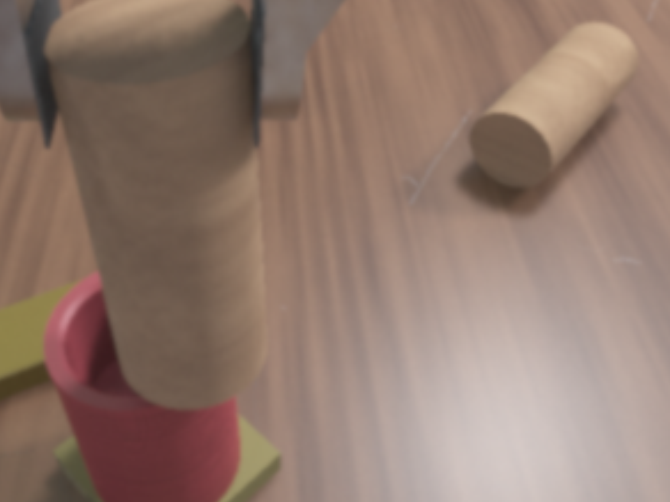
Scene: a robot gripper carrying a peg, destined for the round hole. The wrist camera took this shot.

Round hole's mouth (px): [135, 328]
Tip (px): [193, 346]
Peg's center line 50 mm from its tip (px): [159, 117]
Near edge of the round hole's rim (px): [146, 389]
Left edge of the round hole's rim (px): [62, 344]
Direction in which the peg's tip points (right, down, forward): [0.07, 0.78, 0.63]
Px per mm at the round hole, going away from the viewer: 4.1
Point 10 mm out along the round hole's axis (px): [127, 295]
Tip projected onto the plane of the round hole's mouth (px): [195, 355]

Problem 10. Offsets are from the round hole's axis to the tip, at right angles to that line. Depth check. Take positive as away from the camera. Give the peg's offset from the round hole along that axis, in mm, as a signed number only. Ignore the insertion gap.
-9

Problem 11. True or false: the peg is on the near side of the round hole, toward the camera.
True

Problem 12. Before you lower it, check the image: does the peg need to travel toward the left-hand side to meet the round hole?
Yes

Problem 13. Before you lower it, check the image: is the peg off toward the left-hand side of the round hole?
No

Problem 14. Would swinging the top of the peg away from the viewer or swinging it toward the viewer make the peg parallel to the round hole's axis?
Toward
